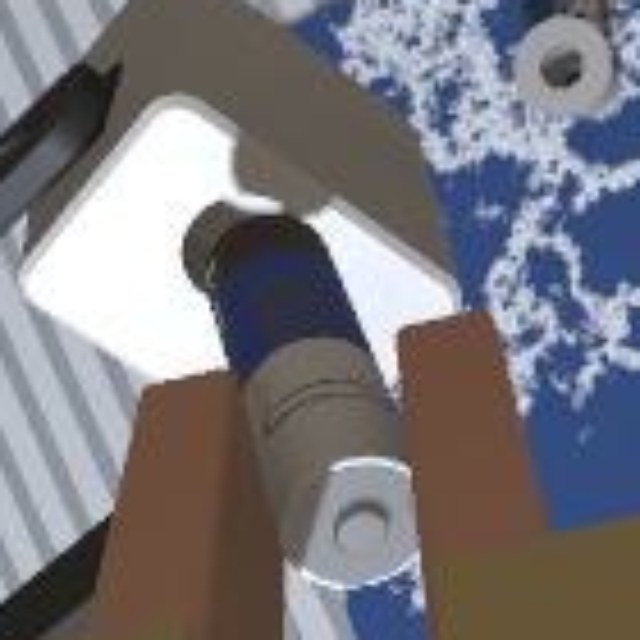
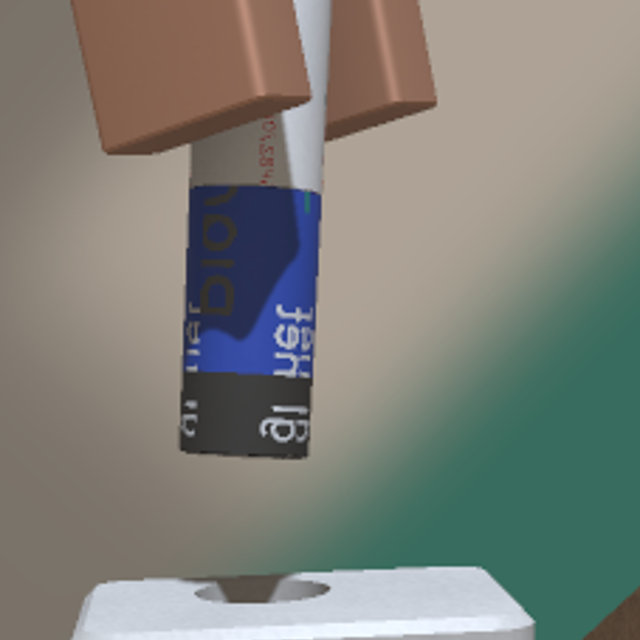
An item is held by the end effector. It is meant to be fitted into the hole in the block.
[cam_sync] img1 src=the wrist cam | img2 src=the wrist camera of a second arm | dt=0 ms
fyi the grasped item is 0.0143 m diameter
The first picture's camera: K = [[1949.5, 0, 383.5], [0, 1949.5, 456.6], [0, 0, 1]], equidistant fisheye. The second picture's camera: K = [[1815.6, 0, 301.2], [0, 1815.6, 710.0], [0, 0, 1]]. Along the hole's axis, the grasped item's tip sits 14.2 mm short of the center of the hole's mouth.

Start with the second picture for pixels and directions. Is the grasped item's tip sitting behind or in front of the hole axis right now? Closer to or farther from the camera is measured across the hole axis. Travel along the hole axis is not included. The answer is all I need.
Behind
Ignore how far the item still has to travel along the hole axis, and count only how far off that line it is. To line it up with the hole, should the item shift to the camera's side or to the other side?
the camera's side
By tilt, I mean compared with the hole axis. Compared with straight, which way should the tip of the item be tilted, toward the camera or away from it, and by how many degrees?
Away from the camera, 4.4°
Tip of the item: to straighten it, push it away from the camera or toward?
Away
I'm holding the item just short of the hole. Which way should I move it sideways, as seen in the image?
Right.
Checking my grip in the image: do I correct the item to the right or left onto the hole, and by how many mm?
Right, 1.5 mm
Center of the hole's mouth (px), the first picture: [244, 251]
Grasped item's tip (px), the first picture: [267, 270]
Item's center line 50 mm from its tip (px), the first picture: [359, 526]
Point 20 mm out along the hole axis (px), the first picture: [250, 334]
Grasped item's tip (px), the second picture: [243, 456]
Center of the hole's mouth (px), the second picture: [262, 591]
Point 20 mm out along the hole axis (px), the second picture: [255, 406]
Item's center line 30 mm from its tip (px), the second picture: [256, 174]
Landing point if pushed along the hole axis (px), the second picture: [249, 583]
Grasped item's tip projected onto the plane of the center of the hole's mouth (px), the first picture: [261, 214]
